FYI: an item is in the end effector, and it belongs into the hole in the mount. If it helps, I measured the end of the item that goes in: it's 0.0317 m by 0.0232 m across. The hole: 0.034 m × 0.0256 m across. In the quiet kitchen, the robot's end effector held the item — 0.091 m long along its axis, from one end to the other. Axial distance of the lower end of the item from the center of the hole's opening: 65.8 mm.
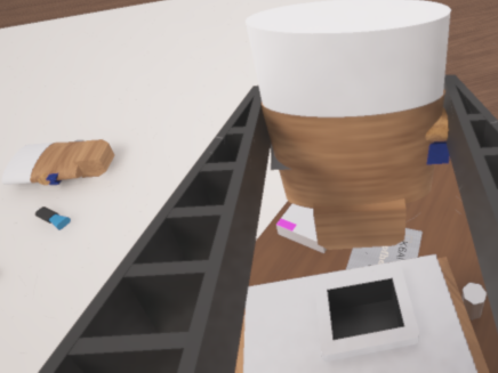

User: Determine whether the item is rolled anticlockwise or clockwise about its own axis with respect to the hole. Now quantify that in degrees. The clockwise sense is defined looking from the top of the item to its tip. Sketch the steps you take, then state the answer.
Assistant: Across its tip, its midline runs from (329, 229) to (392, 226)
Matched to the hole, that would run from (329, 233) to (391, 222)
So it's rolled about 7° clockwise
Answer: 7 degrees clockwise

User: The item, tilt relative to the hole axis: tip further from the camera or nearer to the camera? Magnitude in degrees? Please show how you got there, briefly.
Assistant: Tip at (360, 227)
50 mm back along its center line: (354, 130)
If it were straight, that would be at (354, 130)
The difference has a component of 0.0 px further from the camera
At about 2.0 px/mm, that's 0.0 / 2.0 = 0.0 mm
Its top leans asin(0.0 / 50) = 0° that way
Answer: 0 degrees

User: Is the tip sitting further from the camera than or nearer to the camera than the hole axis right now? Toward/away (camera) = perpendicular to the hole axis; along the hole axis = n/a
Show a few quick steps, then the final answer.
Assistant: Tip at (360, 227), hole at (364, 307)
Gap along the axis ≈ 65.8 mm
Pushed straight in, it lands at (365, 315)
Its miss has a component of 7.7 px nearer to the camera
Scale that way ≈ 2.02 px/mm
Offset = 7.7 / 2.02 = 3.8 mm
Answer: Nearer
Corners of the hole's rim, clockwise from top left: (326, 289), (392, 277), (405, 326), (332, 340)
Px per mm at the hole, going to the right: 2.1
